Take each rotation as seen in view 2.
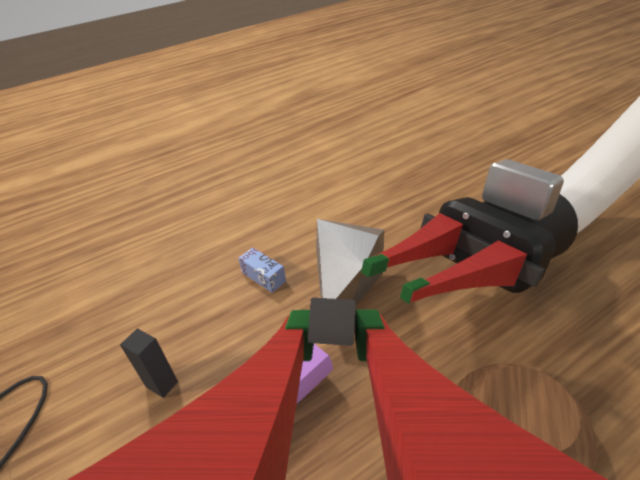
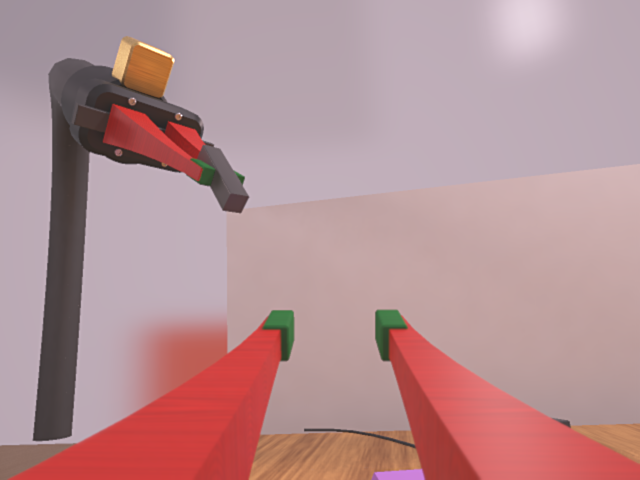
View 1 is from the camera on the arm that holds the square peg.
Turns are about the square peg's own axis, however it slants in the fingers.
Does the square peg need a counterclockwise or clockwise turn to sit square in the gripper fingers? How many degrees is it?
4° clockwise
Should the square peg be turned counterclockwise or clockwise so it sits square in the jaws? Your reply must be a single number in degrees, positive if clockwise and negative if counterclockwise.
+4
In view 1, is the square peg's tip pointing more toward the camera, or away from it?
away
